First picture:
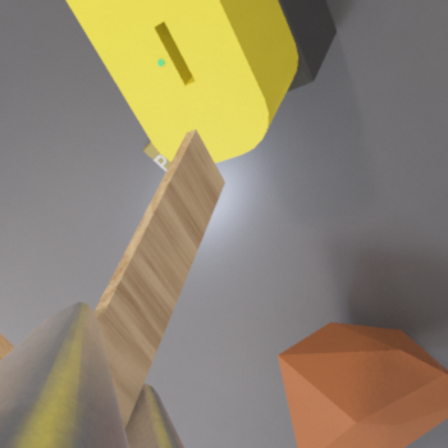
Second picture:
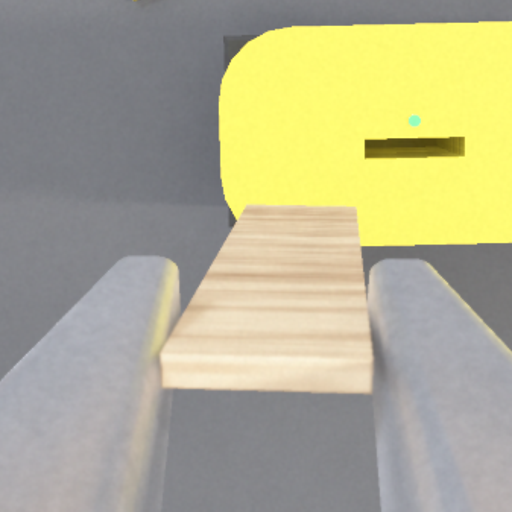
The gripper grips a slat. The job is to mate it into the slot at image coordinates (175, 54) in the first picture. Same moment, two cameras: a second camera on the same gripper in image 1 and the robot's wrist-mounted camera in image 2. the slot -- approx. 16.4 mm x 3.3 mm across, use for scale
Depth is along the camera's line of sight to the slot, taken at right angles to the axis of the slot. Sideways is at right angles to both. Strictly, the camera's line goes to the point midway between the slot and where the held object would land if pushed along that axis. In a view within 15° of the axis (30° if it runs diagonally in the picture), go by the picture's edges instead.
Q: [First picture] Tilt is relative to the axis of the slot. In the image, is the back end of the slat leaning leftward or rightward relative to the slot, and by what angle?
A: Rightward, 4°
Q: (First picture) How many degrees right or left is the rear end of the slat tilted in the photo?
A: 4° right.
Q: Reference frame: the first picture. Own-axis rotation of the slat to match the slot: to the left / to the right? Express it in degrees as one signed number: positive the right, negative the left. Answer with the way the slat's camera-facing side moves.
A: -2
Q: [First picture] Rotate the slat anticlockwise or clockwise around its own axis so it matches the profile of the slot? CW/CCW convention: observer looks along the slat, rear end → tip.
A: anticlockwise
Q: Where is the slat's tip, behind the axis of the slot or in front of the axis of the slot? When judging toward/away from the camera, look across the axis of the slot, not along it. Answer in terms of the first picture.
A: behind
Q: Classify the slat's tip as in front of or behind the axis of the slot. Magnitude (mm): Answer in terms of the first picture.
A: 2 mm behind
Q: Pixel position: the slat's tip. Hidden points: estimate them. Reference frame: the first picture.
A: [206, 157]
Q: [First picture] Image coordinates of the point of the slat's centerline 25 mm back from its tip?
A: [174, 228]
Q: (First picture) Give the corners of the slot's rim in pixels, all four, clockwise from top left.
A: [153, 27], [164, 21], [195, 81], [185, 86]
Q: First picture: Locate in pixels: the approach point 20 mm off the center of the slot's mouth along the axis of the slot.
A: [143, 93]
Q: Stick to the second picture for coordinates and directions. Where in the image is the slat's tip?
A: [301, 214]
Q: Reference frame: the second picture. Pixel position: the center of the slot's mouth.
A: [414, 147]
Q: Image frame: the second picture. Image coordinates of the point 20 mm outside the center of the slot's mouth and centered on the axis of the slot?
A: [432, 155]
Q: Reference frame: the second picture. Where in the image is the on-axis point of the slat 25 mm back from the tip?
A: [293, 247]
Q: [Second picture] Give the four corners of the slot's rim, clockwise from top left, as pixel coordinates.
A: [364, 139], [464, 136], [464, 156], [364, 159]
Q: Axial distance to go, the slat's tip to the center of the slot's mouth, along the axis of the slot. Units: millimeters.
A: 22 mm
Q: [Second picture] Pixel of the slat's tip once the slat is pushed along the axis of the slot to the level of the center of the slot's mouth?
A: [298, 198]
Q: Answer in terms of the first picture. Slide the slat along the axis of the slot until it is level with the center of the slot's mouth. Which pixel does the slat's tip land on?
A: [235, 110]
